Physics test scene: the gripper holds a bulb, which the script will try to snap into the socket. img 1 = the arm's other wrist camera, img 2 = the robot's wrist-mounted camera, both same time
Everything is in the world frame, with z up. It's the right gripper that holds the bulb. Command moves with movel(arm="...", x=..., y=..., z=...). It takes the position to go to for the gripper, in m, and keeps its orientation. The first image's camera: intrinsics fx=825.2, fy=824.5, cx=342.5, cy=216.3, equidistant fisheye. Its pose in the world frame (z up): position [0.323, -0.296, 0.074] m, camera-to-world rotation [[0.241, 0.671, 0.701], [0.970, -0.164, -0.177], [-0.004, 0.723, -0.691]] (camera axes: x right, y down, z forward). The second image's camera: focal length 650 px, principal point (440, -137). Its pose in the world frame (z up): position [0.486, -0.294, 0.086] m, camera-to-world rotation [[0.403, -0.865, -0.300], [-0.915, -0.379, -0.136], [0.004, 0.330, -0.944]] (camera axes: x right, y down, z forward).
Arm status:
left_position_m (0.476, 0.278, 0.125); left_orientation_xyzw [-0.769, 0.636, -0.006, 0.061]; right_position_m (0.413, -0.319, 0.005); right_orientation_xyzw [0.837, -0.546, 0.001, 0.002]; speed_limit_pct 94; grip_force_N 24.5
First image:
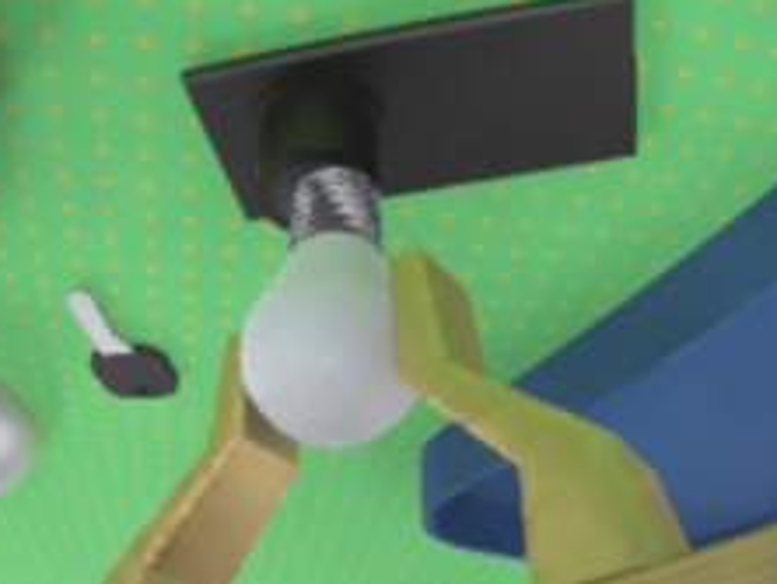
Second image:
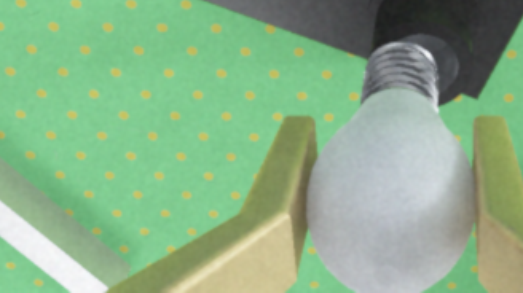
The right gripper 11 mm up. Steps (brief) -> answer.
Now at (0.413, -0.319, 0.005)
Move by (0.000, 0.000, 0.011)
x: 0.413 + 0.000 = 0.413
y: -0.319 + 0.000 = -0.319
z: 0.005 + 0.011 = 0.016
Answer: movel(arm="right", x=0.413, y=-0.319, z=0.016)
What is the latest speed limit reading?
94%
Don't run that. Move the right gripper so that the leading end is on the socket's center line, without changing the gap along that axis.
movel(arm="right", x=0.414, y=-0.323, z=0.005)
